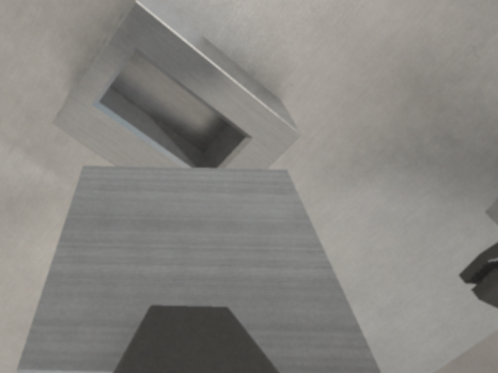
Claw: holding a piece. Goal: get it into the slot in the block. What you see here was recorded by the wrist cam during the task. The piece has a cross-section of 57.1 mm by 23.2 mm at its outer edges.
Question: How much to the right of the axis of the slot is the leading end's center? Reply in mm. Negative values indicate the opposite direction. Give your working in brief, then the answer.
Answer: Leading end at (183, 202), slot at (173, 121)
Gap along the axis ≈ 72.1 mm
Pushed straight in, it lands at (178, 113)
Its miss has a component of 4.5 px to the right
Scale that way ≈ 2.37 px/mm
Offset = 4.5 / 2.37 = 1.9 mm
Answer: 1.9
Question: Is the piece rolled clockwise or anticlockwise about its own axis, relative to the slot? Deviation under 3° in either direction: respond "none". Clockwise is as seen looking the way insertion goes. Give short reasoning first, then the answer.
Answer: Across its leading end, its midline runs from (85, 200) to (280, 204)
Matched to the slot, that would run from (102, 148) to (254, 250)
So it's rolled about 36° anticlockwise
Answer: anticlockwise
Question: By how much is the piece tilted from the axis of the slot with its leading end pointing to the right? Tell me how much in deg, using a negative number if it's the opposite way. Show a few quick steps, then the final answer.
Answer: Leading end at (183, 202)
30 mm back along its center line: (186, 267)
If it were straight, that would be at (186, 267)
The difference has a component of 0.0 px to the left
At about 4.17 px/mm, that's 0.0 / 4.17 = 0.0 mm
Its rear end leans asin(0.0 / 30) = 0° that way
Answer: 0
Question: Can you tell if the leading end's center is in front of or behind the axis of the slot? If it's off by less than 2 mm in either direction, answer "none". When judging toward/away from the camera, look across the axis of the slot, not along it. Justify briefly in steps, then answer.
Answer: Leading end at (183, 202), slot at (173, 121)
Gap along the axis ≈ 72.1 mm
Pushed straight in, it lands at (178, 113)
Its miss has a component of 7.5 px toward the viewer
Scale that way ≈ 2.25 px/mm
Offset = 7.5 / 2.25 = 3.3 mm
Answer: in front
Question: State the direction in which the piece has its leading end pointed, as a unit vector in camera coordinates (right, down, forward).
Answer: [0.02, -0.54, 0.84]
